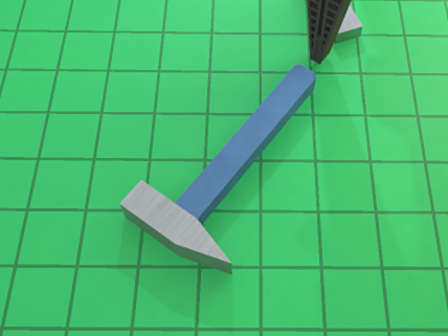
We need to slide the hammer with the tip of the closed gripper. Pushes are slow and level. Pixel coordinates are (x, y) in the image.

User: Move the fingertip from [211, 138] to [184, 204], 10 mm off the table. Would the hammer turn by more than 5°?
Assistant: Yes
